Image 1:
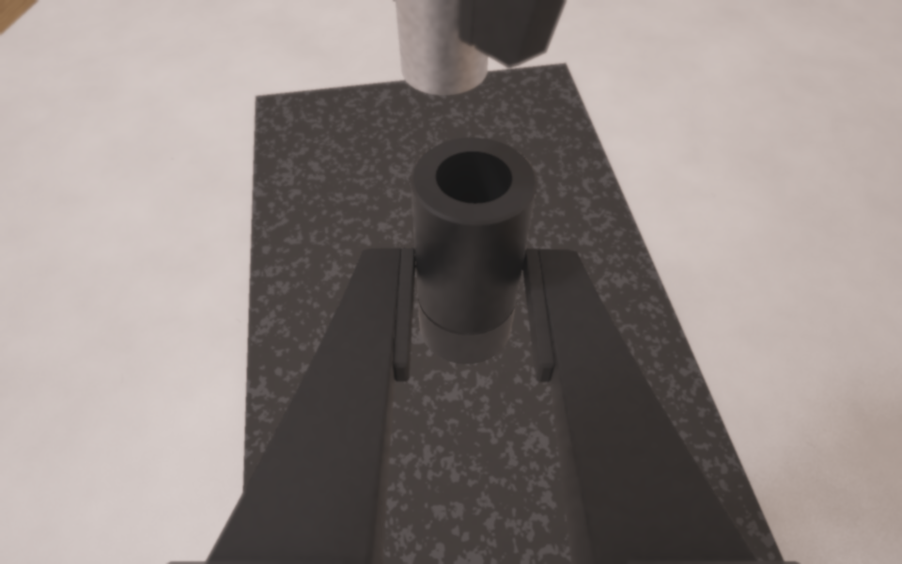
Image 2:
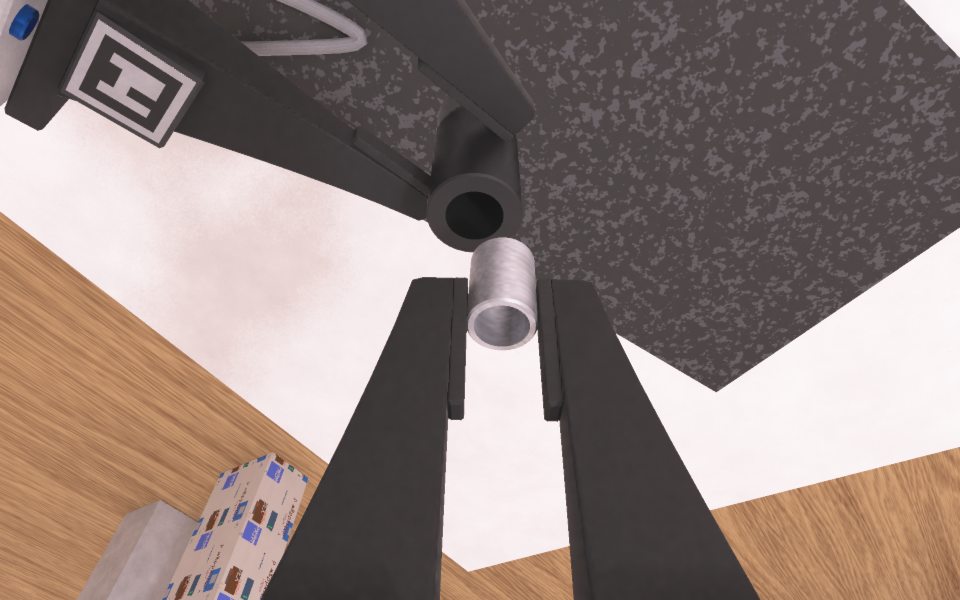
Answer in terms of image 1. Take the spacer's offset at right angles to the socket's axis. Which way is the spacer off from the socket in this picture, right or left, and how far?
Left, 4 mm

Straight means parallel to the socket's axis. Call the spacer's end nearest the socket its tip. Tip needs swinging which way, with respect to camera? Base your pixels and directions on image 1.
Toward the camera.

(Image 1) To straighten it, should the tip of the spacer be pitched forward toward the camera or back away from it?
The tip should be pitched forward toward the camera.

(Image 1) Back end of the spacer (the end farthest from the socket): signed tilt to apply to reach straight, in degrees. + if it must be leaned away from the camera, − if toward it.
3.1°

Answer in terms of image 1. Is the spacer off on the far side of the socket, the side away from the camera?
Yes
